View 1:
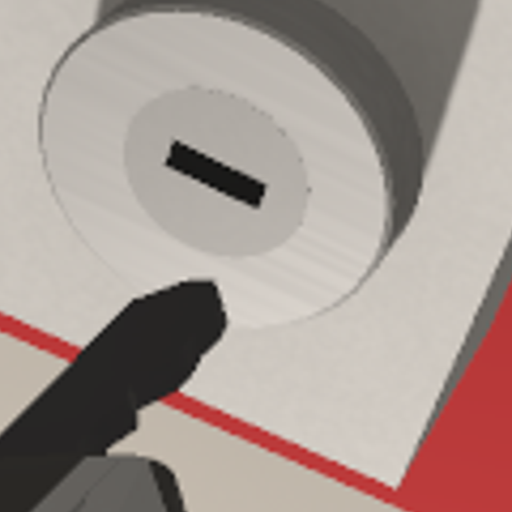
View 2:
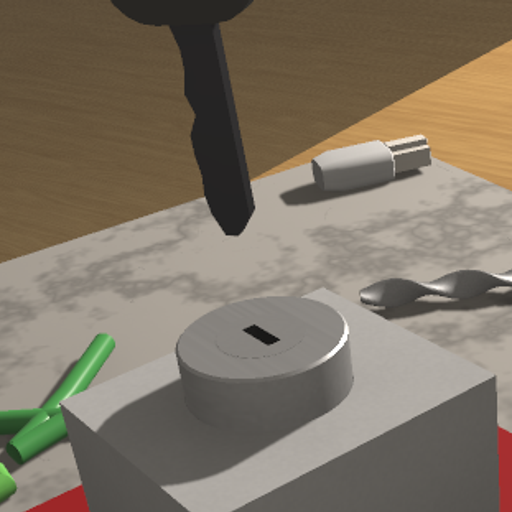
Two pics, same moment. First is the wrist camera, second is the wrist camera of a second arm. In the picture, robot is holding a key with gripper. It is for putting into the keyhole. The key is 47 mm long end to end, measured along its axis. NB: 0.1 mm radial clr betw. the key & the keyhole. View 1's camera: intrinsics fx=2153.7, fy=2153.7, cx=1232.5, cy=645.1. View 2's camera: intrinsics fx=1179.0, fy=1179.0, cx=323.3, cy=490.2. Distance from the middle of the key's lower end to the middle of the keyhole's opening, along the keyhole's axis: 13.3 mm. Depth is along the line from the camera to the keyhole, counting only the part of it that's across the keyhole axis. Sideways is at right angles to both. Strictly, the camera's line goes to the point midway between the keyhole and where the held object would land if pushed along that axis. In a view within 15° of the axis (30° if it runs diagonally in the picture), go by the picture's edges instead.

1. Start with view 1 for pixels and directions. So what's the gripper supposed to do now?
Swing the key's back end 3° further from the camera, pivoting on its leading end. Roll it 33° clockwise, as seen from its back end. Shift the key 4.2 mm to the left. Then guide it straight in.
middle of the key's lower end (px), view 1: (203, 293)
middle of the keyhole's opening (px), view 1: (216, 175)
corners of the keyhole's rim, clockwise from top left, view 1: (173, 139), (268, 184), (258, 209), (164, 165)
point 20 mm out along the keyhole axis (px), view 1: (101, 296)
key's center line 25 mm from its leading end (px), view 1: (45, 464)
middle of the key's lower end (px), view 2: (235, 232)
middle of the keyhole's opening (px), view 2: (261, 335)
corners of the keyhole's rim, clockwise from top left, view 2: (241, 330), (254, 324), (281, 340), (268, 346)
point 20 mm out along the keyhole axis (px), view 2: (238, 193)
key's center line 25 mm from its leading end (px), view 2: (194, 38)
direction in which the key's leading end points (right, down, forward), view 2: [0.15, 0.78, 0.61]
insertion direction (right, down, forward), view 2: [0.11, 0.80, 0.58]
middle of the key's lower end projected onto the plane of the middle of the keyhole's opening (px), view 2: (250, 322)
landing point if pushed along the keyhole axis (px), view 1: (271, 214)
